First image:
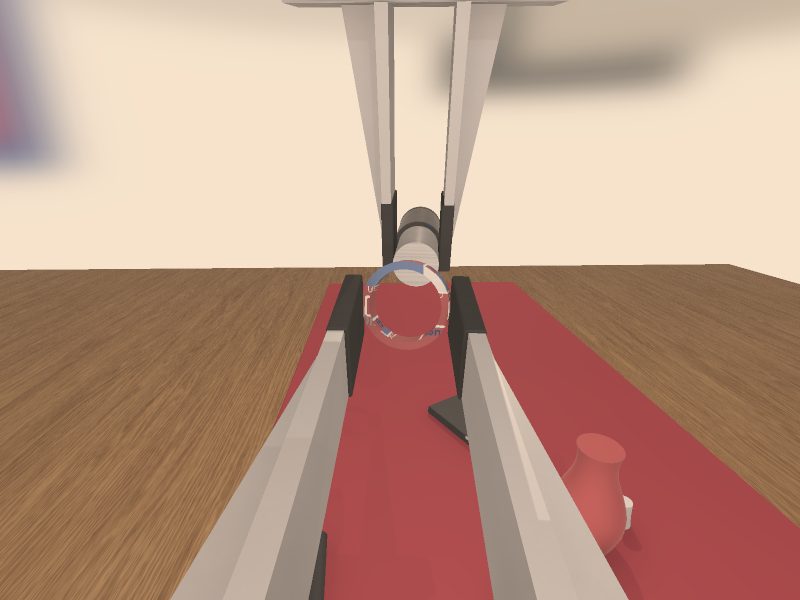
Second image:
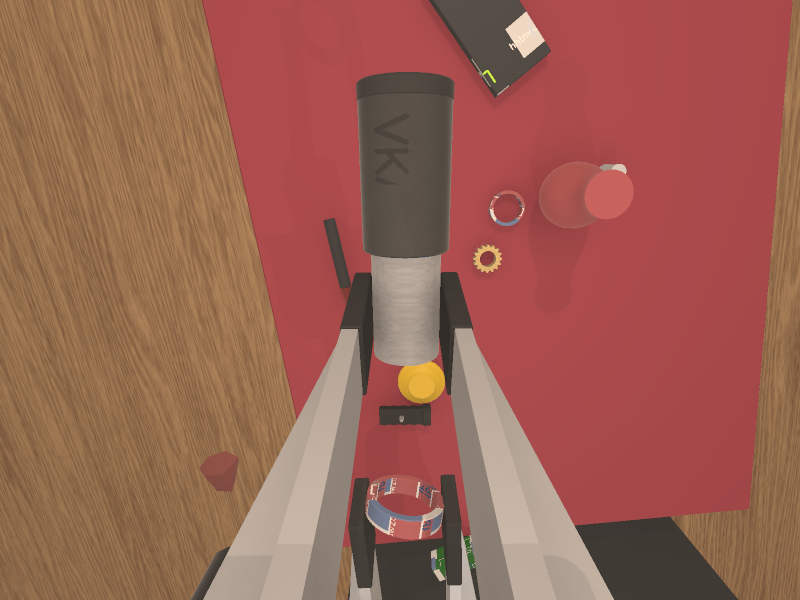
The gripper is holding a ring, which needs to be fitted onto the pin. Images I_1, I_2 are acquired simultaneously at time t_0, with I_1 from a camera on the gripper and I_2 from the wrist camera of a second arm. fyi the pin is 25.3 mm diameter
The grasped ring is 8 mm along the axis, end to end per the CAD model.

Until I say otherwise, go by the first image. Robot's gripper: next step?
Tilt the ring's back end 10 degrees to the right and 12 degrees away from the viewer, pivoting on its leading end. Move the ring 1 mm to the right and 6 mm away from the viewer. Then push it straight on.
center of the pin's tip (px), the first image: (415, 264)
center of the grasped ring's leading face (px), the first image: (408, 302)
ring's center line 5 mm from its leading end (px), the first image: (406, 305)
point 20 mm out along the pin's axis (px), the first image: (414, 277)
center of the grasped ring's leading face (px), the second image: (406, 495)
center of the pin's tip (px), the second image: (406, 350)
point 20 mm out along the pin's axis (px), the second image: (406, 395)
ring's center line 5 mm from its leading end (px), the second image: (404, 506)
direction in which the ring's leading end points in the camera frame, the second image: [0.14, -0.99, -0.09]
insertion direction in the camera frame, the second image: [-0.01, -0.95, -0.31]
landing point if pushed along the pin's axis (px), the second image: (405, 357)
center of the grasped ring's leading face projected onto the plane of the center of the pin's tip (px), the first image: (415, 254)
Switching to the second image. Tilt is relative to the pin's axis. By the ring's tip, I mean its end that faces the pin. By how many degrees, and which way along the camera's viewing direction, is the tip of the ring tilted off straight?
13° away from the camera
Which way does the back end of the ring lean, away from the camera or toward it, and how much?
Toward the camera, 13 degrees.
